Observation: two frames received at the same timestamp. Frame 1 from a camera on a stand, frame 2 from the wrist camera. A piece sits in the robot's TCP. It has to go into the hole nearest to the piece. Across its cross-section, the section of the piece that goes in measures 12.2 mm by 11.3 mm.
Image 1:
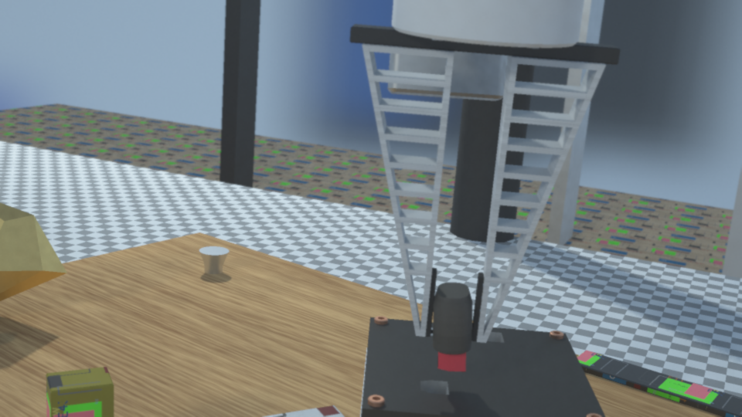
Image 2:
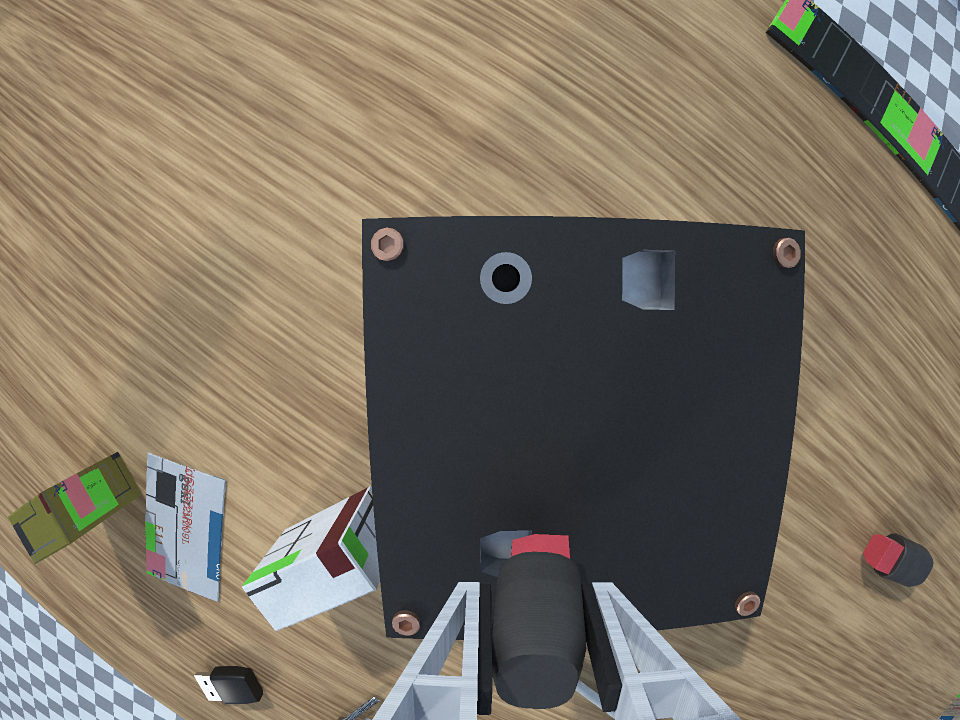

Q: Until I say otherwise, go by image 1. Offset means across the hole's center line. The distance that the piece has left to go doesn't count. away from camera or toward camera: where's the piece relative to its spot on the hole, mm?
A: away from camera, 5.0 mm
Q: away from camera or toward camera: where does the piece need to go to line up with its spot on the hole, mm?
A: toward camera, 5.0 mm
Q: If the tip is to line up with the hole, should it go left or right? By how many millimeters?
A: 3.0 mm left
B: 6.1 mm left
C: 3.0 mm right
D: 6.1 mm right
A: B
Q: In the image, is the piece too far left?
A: No
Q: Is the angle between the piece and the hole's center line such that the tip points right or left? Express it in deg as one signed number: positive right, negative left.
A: 4
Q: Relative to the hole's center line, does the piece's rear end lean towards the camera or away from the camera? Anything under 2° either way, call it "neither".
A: towards
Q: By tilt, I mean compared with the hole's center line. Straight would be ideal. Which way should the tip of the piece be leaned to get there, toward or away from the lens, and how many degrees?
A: Toward the lens, 9°
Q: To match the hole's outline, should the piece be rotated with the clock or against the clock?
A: against
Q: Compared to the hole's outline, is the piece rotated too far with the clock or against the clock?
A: with
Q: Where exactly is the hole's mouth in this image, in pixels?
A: (434, 386)
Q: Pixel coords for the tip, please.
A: (451, 363)
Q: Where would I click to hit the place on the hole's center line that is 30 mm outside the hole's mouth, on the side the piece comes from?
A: (441, 319)
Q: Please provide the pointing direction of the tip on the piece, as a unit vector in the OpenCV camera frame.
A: [0.02, 0.93, 0.38]
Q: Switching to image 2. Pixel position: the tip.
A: (538, 557)
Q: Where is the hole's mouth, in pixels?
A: (505, 555)
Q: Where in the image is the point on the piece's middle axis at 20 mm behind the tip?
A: (537, 622)
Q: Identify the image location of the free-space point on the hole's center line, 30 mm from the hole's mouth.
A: (510, 633)
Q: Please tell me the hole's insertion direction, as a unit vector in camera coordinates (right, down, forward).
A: [-0.01, -0.15, 0.99]
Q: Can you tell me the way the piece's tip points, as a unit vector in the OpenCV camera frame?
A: [0.07, -0.29, 0.95]
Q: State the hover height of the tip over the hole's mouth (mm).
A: 9.1 mm
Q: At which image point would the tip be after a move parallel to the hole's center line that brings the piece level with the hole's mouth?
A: (535, 537)
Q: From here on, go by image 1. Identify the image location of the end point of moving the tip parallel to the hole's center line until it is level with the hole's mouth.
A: (449, 383)
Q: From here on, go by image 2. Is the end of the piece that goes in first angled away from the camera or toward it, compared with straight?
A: toward
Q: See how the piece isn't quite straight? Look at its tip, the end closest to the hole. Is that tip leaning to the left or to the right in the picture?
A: Right
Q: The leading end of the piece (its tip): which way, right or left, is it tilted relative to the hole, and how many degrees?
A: Right, 6°
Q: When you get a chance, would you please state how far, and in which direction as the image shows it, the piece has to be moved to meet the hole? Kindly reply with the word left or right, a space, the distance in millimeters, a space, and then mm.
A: left 7.0 mm
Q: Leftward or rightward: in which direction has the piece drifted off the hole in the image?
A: Rightward
